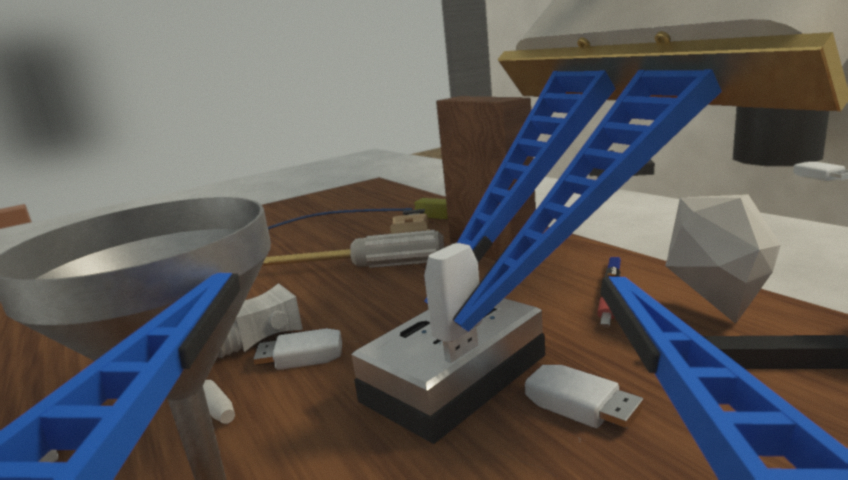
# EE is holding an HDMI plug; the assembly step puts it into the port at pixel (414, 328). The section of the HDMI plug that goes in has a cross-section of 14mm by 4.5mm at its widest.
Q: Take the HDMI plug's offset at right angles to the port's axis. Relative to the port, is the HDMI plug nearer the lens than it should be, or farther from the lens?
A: Nearer
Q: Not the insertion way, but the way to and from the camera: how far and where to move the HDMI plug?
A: 26.2 mm farther from the camera
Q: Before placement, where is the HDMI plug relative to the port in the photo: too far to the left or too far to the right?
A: It's too far to the right.
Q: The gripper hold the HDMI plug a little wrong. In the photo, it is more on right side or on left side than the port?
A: Right side
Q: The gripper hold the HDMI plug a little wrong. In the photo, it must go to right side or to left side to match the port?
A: Left side
